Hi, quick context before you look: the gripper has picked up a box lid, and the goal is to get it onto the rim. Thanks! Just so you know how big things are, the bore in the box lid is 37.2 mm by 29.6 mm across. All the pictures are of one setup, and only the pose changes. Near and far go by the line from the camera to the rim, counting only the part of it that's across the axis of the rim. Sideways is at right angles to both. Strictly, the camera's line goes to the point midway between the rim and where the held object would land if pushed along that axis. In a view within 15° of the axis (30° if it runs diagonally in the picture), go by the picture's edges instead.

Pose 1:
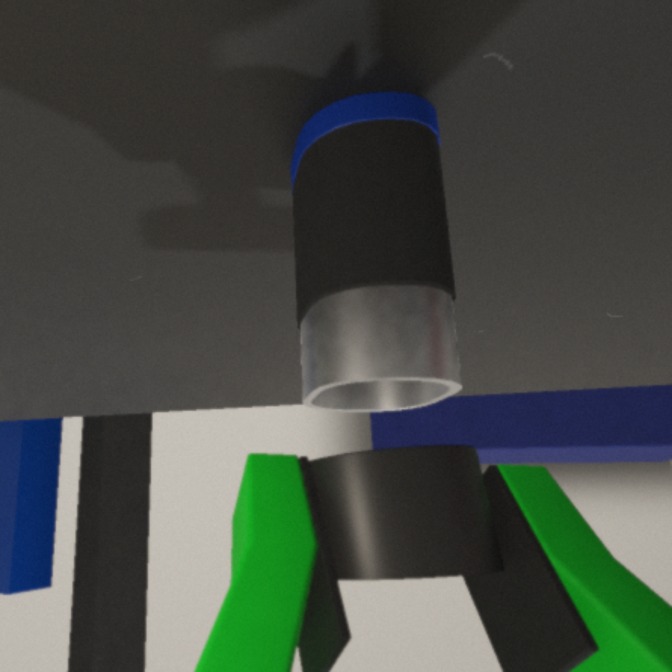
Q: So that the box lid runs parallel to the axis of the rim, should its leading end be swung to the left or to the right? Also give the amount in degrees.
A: 6 deg right

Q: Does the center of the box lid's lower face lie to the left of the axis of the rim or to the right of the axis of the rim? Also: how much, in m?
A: 0.0010 m left

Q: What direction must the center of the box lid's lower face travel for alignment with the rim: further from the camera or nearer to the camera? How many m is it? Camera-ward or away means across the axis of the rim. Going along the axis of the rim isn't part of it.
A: 0.0031 m further

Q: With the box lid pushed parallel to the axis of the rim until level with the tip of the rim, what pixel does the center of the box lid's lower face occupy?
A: [370, 394]

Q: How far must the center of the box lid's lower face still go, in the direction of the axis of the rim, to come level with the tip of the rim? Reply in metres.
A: 0.0137 m

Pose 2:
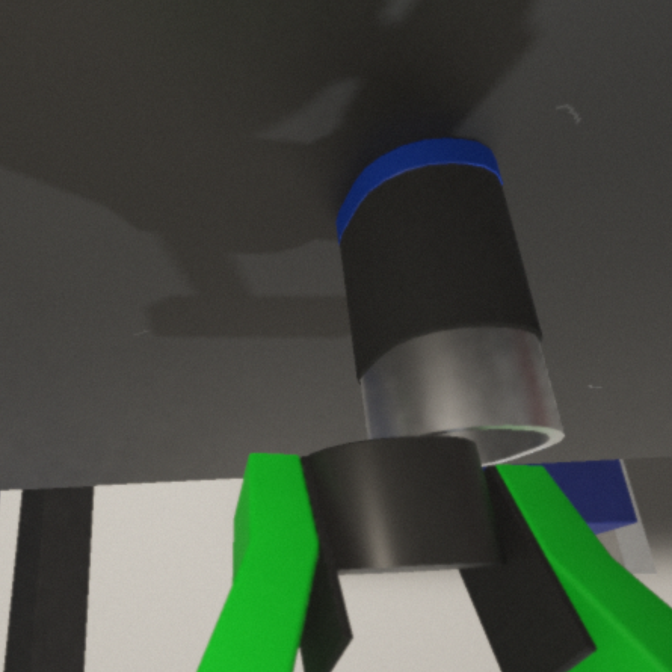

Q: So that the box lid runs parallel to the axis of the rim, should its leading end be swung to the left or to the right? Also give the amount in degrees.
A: 3 deg right

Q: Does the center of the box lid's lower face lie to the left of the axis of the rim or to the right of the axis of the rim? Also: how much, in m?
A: 0.0151 m left

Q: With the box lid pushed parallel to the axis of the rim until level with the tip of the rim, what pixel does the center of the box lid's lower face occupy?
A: [374, 456]

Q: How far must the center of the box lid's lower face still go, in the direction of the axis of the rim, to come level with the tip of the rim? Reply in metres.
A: 0.0010 m

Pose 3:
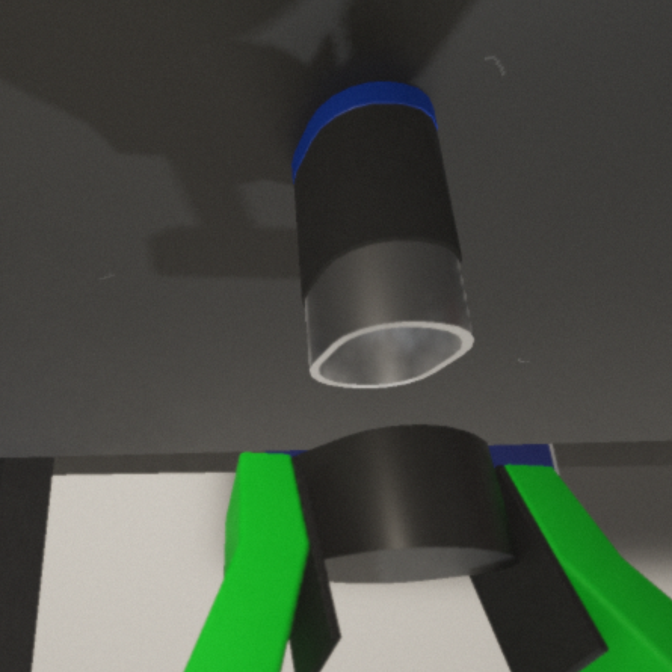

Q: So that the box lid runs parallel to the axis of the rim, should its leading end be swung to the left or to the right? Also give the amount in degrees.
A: 3 deg right

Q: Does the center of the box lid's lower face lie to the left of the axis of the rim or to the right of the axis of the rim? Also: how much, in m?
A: 0.0039 m left

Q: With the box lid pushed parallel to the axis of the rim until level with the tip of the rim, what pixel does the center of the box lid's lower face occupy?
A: [365, 361]

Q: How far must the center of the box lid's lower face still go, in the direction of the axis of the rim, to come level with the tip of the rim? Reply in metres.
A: 0.0221 m

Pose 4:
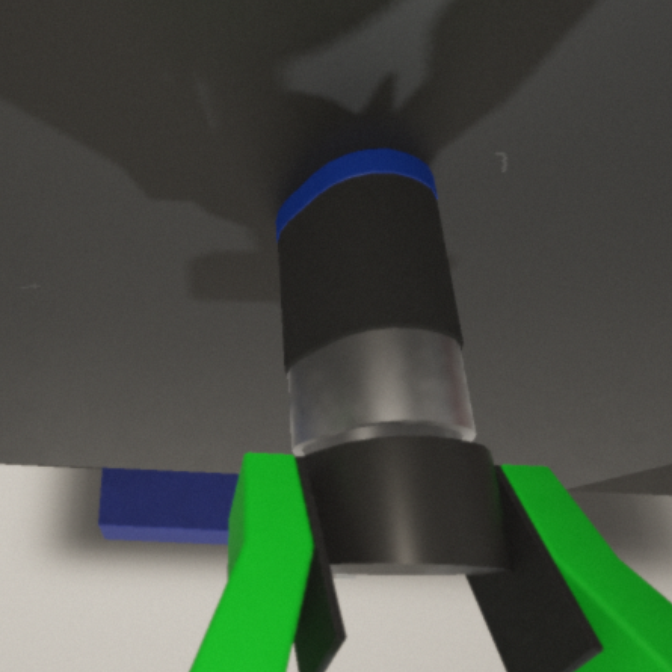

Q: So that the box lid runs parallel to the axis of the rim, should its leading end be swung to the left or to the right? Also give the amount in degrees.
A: 0 deg

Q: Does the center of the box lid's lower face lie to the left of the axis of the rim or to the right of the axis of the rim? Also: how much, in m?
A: 0.0001 m left

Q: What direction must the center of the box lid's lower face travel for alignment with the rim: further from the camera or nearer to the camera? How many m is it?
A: 0.0000 m

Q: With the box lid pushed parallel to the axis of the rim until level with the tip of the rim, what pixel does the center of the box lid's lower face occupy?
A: [377, 445]

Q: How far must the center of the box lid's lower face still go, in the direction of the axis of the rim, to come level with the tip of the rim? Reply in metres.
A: 0.0033 m

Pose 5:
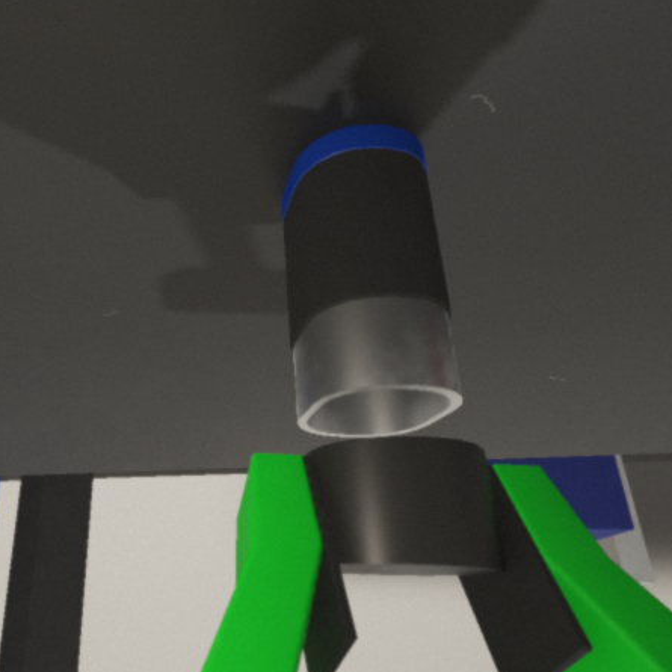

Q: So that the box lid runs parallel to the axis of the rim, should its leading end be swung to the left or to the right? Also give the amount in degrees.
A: 0 deg

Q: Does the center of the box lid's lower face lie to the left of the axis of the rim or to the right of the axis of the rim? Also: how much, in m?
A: 0.0000 m

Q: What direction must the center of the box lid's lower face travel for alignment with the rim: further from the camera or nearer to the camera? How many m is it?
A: 0.0000 m

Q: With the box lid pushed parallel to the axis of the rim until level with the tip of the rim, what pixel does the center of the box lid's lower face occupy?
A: [374, 414]

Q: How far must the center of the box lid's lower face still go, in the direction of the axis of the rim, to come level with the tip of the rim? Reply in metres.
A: 0.0098 m

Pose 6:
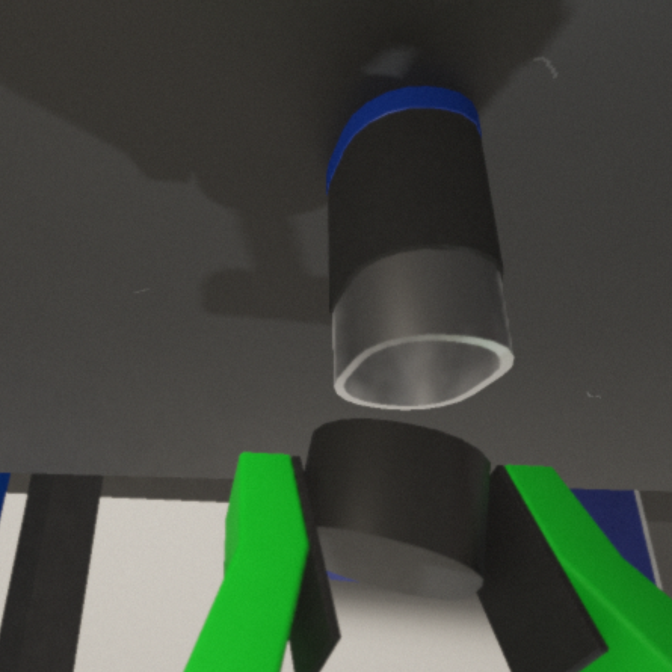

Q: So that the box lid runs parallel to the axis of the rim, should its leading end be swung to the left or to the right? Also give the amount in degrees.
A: 10 deg left

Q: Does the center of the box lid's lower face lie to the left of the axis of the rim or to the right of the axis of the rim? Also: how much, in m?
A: 0.0053 m left

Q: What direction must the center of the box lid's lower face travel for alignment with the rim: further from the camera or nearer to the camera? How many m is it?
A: 0.0066 m nearer

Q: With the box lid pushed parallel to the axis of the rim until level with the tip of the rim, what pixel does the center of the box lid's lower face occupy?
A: [389, 391]

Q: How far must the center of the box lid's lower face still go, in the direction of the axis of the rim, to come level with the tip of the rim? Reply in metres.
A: 0.0157 m

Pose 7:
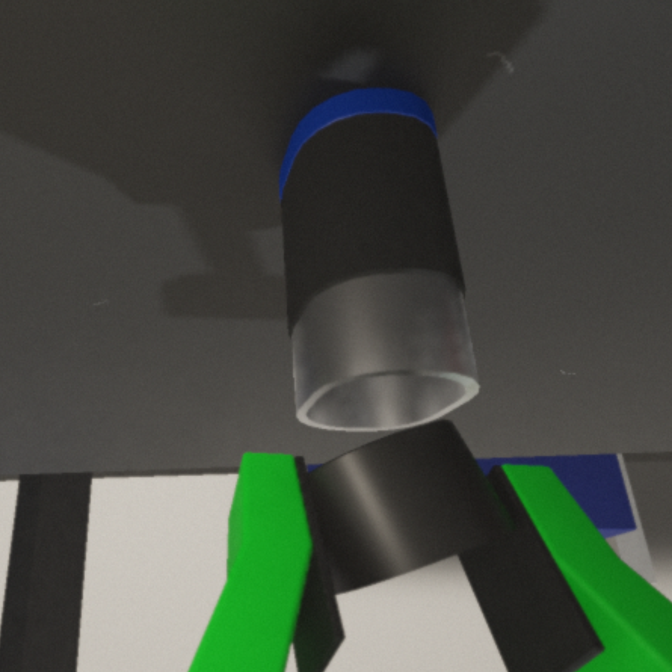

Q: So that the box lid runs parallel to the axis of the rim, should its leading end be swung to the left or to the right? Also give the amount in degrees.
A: 21 deg right

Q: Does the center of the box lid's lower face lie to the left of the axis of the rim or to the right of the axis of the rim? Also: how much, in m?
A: 0.0048 m left

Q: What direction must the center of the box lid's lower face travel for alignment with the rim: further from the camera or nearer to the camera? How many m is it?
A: 0.0101 m nearer

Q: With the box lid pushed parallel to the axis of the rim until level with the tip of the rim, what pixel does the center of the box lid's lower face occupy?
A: [355, 422]

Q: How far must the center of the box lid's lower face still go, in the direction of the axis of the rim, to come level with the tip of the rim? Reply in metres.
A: 0.0086 m

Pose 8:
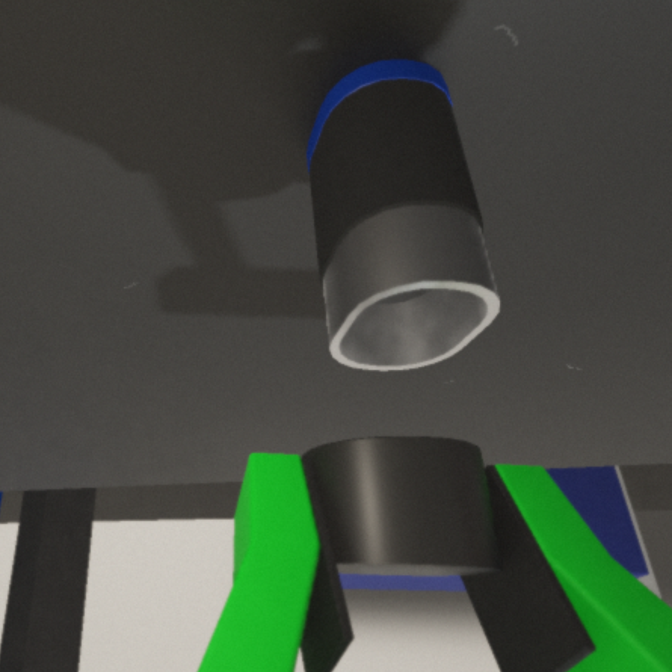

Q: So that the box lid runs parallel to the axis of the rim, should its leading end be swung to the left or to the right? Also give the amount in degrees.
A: 1 deg left

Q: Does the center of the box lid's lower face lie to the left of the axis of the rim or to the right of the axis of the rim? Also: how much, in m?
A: 0.0090 m left

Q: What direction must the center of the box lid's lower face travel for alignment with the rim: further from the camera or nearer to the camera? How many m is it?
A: 0.0056 m nearer

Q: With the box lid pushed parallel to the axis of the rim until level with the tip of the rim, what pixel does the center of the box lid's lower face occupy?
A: [364, 350]

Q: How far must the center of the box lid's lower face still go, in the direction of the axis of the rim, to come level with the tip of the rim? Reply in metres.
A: 0.0252 m
